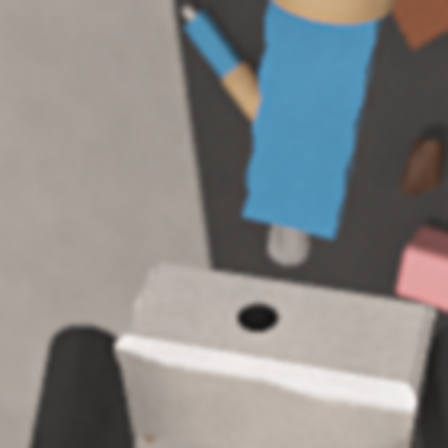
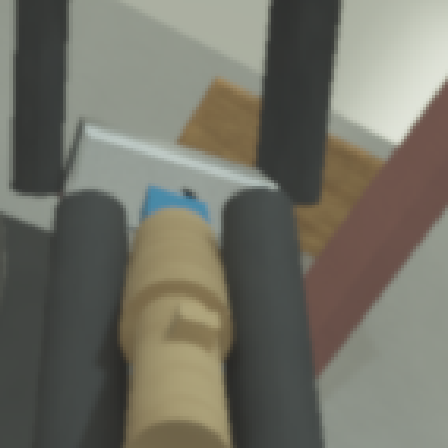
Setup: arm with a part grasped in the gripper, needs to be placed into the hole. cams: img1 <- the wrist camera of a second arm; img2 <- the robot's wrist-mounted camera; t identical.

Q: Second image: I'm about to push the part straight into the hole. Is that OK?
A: No. Swing the part's rear end 7° right, pivoting on its tip. Move the part 3.1 mm right and 2.7 mm down in the image. Then push it straight in.
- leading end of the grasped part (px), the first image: (287, 252)
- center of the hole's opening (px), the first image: (257, 317)
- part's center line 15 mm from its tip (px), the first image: (308, 123)
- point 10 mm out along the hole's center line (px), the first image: (255, 248)
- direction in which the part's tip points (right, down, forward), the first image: [-0.10, 0.67, 0.73]
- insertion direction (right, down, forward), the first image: [0.03, 0.66, 0.75]
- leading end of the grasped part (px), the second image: (173, 201)
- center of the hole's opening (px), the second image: (183, 202)
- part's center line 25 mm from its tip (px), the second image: (174, 244)
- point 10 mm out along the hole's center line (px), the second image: (192, 216)
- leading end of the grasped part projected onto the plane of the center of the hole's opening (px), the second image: (163, 186)
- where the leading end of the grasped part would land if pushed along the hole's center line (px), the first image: (288, 333)
